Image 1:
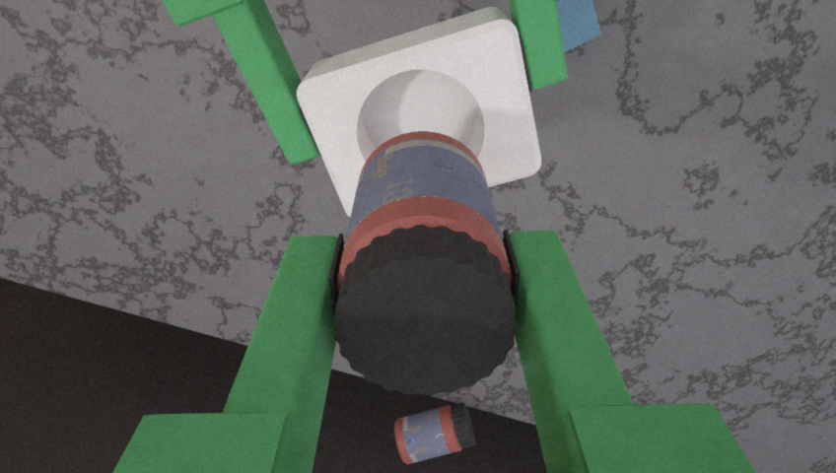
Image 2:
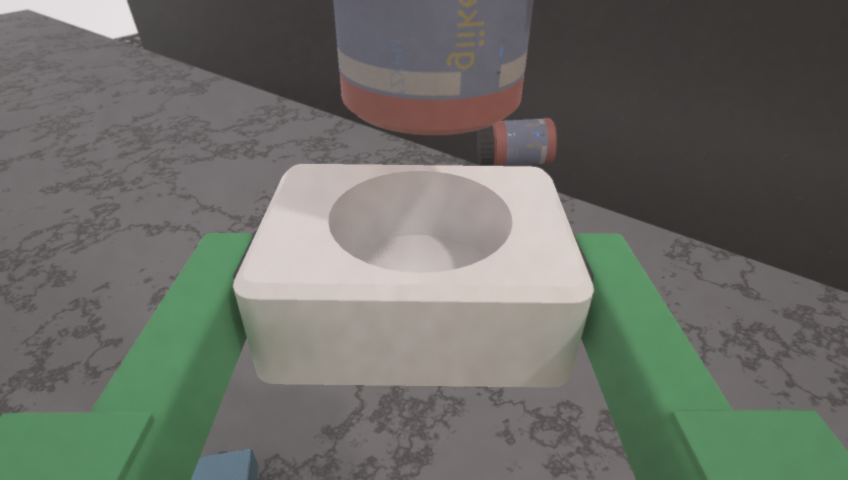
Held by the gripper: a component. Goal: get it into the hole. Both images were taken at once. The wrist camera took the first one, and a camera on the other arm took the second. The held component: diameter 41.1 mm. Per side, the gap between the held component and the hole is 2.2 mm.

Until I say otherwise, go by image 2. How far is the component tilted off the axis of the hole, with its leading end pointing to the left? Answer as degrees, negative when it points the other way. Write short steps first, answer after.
Leading end at (431, 101)
10 mm back along its center line: (432, 58)
If it were straight, that would be at (432, 58)
The difference has a component of 0.0 px to the right
At about 4.5 px/mm, that's 0.0 / 4.5 = 0.0 mm
Its rear end leans asin(0.0 / 10) = 0° that way
=> 0
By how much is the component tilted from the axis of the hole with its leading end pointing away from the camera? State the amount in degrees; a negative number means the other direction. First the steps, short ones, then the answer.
If it were straight, the component would be seen about 69° from end-on
It's seen about 69° from end-on
Its rear end leans 69 - 69 = 0°
=> 0
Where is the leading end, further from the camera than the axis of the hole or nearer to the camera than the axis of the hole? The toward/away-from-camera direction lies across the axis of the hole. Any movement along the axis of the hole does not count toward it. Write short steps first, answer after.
Image 2: leading end at (431, 101), hole at (420, 214)
Image 1: leading end at (422, 189), hole at (420, 134)
Let g be the gap along the axis, d the offset away from image 2's camera, and s the offset to the right in image 2
s ≈ 2.2 mm
In image 2 it looks 26.4 mm out along the axis: 0.84 g + 0.55 d - 0.01 s = 26.4
In image 1 it looks 17.5 mm out along the axis: 0.35 g + 0.9 d + 0.25 s = 17.5
Solving: g = 25.7 mm, d = 8.9 mm
=> further
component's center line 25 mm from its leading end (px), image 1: (423, 229)
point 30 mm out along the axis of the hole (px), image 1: (421, 169)
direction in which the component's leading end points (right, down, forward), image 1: [0.00, -0.53, 0.85]
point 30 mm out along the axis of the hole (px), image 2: (421, 97)
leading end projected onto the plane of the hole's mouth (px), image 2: (429, 196)
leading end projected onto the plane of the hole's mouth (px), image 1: (421, 157)
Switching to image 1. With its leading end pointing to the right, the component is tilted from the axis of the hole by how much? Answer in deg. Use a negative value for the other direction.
0
